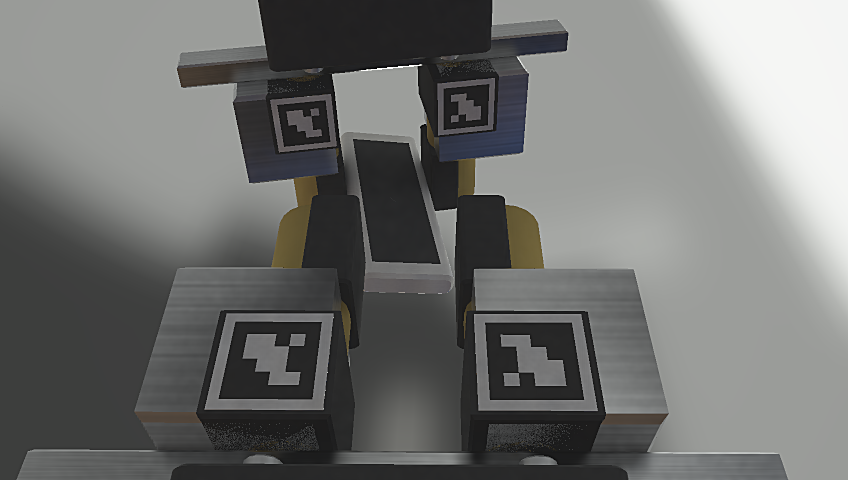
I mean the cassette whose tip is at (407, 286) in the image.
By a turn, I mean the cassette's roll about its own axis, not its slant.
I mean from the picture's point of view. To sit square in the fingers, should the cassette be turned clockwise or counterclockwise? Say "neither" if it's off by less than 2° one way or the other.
counterclockwise
